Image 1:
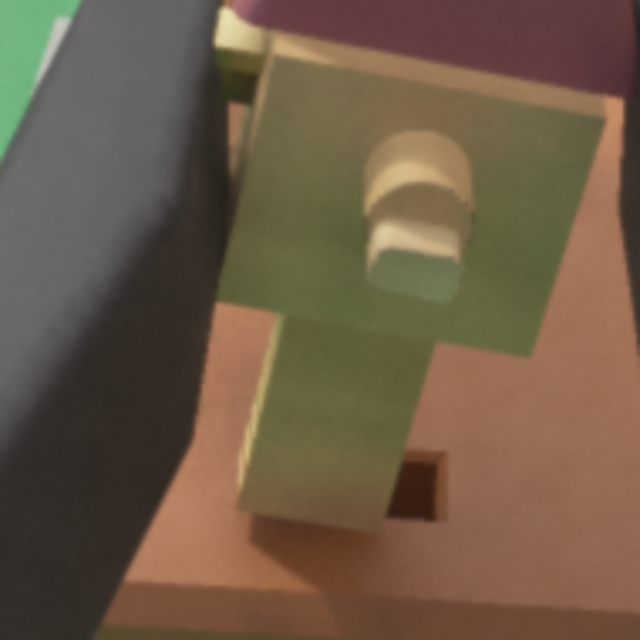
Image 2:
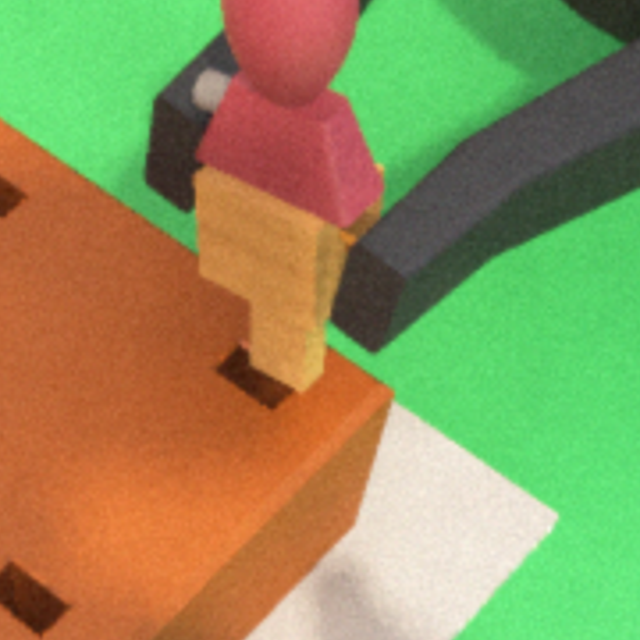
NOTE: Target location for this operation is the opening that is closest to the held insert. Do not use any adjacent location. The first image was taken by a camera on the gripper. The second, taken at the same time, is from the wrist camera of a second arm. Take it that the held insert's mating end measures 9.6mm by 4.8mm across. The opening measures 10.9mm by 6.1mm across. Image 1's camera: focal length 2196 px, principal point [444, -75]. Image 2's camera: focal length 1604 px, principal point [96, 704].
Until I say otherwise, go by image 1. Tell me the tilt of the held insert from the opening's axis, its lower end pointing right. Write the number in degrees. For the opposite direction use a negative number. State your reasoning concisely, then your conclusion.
Lower end at [308, 498]
30 mm back along its center line: [413, 115]
If it were straight, that would be at [336, 101]
The difference has a component of 77.9 px right
At about 16.68 px/mm, that's 77.9 / 16.68 = 4.7 mm
Its upper end leans asin(4.7 / 30) = 9° that way, so its lower end points left
Final answer: -9

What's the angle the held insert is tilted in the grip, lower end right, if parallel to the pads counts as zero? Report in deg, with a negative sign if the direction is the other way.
-13

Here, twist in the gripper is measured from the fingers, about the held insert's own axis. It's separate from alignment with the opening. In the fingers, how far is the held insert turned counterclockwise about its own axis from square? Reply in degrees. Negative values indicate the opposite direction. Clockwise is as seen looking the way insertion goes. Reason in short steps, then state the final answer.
Across its lower end, its midline runs from [240, 486] to [375, 509]
Square in the fingers, that would run from [240, 485] to [375, 511]
So it's rolled about 2° counterclockwise
Final answer: 2

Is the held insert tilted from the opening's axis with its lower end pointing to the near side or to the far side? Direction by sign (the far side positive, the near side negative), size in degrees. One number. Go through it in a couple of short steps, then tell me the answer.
If it were straight, the held insert would be seen about 50° from end-on
It's seen about 50° from end-on
Its upper end leans 50 - 50 = 0°
Final answer: 0

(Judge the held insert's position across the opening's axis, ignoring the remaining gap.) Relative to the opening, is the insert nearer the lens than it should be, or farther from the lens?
Nearer

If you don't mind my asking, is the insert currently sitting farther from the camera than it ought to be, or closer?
closer

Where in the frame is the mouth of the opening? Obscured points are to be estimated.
[358, 480]

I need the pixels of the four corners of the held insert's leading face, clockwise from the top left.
[241, 463], [375, 486], [375, 533], [238, 510]

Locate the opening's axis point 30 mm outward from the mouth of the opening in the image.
[391, 92]

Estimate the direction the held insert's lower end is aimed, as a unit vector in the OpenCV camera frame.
[-0.24, 0.88, 0.42]

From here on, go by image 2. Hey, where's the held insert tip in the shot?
[287, 370]

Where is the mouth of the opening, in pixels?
[255, 374]

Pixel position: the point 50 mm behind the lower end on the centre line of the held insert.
[289, 80]

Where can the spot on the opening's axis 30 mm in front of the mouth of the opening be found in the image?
[279, 234]

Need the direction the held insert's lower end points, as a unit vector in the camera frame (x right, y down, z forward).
[0.10, 0.52, 0.85]

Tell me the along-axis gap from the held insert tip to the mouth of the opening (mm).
0.9 mm

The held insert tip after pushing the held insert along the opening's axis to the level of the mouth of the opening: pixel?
[286, 373]

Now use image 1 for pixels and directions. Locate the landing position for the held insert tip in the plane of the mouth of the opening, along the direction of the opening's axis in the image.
[307, 509]

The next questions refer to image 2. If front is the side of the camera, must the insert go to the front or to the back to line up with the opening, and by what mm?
To the front, 1.1 mm.
